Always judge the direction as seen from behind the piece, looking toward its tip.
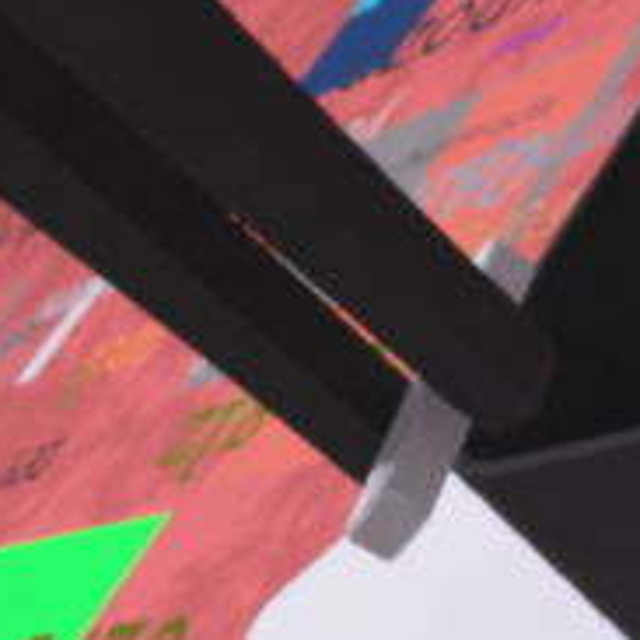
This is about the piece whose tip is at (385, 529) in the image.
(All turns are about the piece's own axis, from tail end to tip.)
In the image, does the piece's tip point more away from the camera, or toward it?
Toward
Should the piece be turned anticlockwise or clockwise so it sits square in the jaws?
Anticlockwise
